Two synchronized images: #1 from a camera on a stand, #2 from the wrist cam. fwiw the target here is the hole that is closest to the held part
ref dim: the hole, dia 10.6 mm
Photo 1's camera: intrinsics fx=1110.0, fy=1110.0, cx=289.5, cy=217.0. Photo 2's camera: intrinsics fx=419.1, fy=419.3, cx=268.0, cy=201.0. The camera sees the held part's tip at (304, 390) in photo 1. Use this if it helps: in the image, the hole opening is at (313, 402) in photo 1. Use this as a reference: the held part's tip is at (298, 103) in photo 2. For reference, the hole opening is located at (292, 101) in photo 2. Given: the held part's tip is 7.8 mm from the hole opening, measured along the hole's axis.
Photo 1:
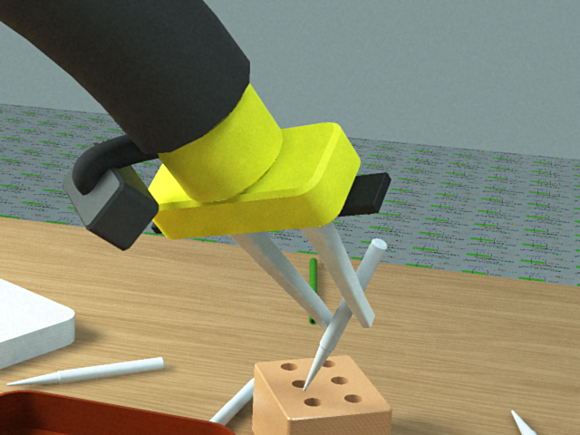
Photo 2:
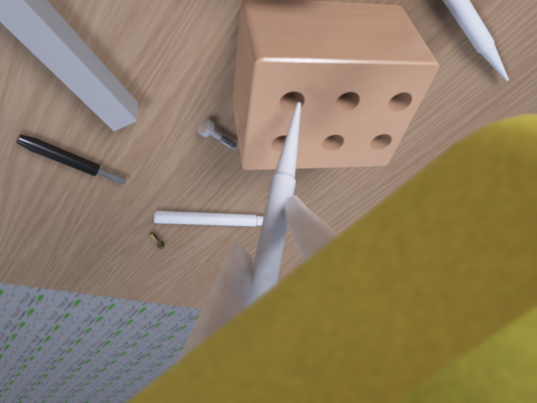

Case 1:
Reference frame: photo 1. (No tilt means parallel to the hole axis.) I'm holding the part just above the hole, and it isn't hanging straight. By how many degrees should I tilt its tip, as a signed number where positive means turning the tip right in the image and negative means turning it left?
19.5°

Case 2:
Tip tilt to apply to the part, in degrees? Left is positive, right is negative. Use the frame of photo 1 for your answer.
-19.5°
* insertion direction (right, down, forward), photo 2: [-0.15, -0.80, 0.58]
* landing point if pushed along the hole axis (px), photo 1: (303, 402)
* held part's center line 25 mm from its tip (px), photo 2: (287, 159)

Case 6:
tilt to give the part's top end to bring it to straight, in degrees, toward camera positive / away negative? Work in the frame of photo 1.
-12.8°

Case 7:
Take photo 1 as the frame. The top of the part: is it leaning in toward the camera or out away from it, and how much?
In toward the camera, 12.8 degrees
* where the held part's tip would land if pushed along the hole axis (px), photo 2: (295, 90)
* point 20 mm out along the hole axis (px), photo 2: (301, 136)
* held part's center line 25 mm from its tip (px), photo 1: (321, 357)
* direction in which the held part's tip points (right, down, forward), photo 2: [0.19, -0.90, 0.40]
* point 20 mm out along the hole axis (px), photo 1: (315, 369)

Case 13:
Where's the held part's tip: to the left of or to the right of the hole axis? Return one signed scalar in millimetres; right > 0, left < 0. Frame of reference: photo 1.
-5.4
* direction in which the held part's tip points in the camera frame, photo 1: [-0.37, 0.80, 0.48]

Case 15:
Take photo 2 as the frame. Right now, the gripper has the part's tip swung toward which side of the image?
Right

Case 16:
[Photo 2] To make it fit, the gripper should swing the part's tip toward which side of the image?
Left

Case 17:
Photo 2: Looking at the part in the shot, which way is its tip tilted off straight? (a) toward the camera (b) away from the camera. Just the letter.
a
